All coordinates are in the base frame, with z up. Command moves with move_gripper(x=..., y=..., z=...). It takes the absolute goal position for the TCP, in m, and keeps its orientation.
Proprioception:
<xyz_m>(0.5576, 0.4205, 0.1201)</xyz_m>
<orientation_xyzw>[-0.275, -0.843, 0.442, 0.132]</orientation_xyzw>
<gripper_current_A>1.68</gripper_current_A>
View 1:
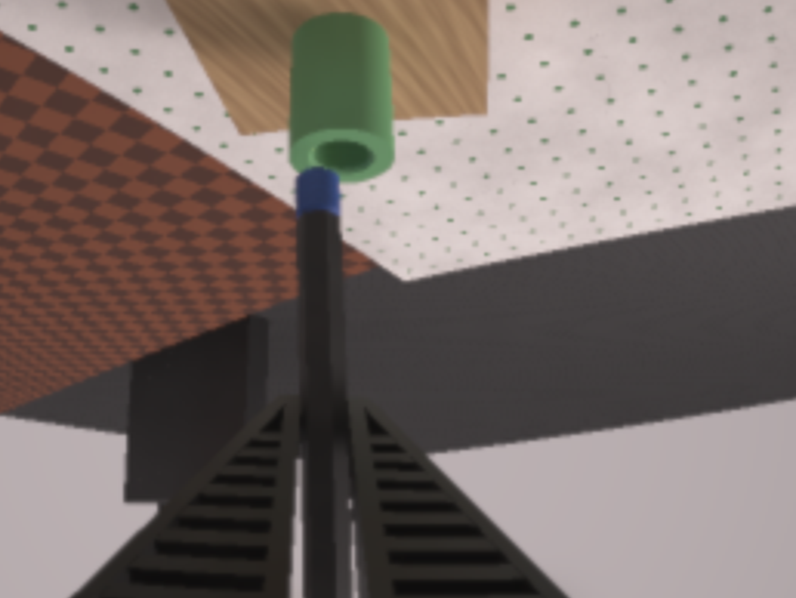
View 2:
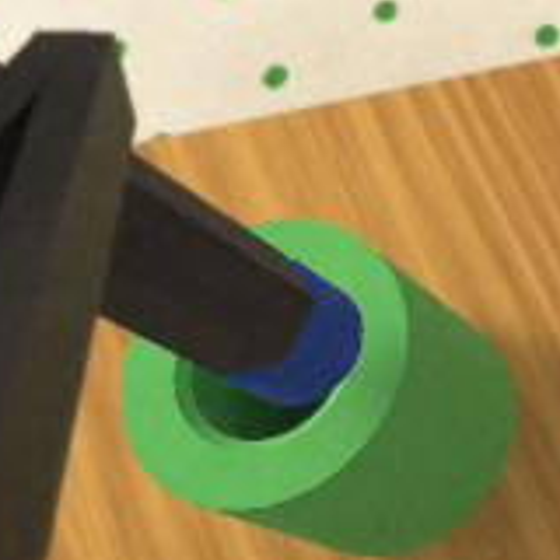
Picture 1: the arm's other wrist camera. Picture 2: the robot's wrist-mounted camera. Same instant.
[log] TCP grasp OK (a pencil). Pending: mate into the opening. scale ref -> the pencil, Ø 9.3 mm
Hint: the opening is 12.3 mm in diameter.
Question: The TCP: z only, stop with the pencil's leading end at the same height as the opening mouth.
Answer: move_gripper(x=0.5576, y=0.4205, z=0.1158)

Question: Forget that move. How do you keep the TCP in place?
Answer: move_gripper(x=0.5576, y=0.4205, z=0.1201)
